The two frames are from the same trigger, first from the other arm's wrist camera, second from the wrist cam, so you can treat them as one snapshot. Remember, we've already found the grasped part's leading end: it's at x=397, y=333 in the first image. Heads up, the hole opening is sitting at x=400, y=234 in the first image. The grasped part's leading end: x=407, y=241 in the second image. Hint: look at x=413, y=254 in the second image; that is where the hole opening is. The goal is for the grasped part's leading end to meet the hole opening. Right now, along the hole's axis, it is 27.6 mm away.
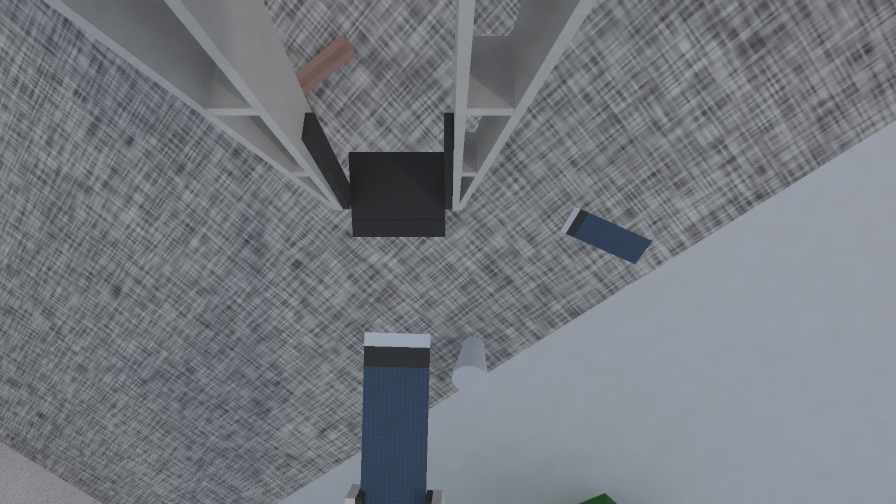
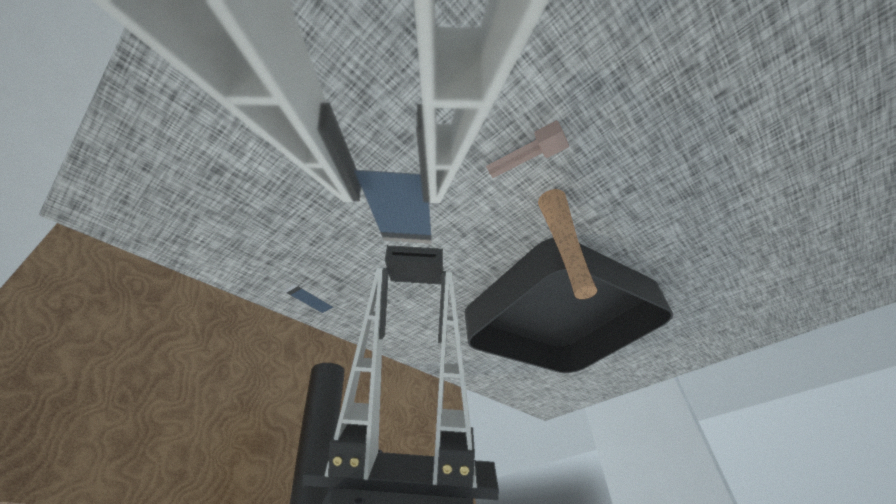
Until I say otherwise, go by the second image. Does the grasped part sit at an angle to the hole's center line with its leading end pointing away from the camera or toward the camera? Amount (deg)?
12° away
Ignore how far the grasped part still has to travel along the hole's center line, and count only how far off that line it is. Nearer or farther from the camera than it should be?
nearer
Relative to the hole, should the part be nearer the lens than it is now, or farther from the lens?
Farther
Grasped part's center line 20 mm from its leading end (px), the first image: x=395, y=400
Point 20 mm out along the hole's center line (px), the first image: x=402, y=297
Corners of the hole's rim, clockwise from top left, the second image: x=392, y=251, x=435, y=253, x=435, y=257, x=392, y=254
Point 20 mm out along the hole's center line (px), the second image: x=410, y=231
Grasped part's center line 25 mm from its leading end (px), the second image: x=402, y=218
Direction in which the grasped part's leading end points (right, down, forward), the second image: [-0.02, 0.30, 0.96]
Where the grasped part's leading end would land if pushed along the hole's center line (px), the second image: x=412, y=272
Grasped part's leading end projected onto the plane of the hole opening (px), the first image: x=394, y=240
